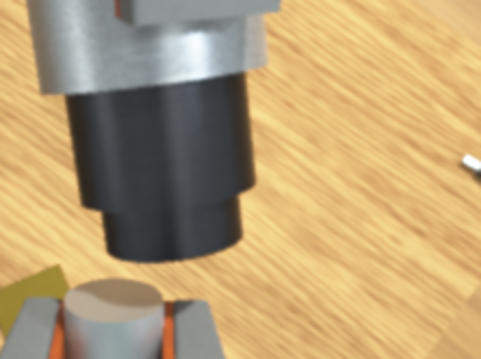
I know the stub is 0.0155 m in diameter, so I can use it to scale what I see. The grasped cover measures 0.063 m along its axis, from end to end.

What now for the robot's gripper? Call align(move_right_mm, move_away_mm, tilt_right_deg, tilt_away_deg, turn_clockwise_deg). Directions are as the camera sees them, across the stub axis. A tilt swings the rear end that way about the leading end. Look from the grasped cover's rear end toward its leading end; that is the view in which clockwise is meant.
align(-9.2, 0.7, 8, -7, 0)

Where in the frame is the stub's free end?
(113, 298)

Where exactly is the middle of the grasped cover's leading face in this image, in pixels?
(174, 242)

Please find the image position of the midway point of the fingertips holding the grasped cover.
(146, 1)

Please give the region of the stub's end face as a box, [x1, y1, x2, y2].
[64, 278, 163, 322]

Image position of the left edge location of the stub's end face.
(64, 298)

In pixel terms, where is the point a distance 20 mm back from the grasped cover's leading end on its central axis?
(158, 110)

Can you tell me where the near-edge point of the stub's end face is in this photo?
(111, 322)

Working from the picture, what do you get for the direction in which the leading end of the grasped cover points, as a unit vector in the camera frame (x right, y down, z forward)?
[0.13, 0.97, 0.22]

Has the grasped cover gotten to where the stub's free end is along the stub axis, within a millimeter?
No

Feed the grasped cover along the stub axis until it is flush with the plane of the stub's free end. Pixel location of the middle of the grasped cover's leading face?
(173, 301)
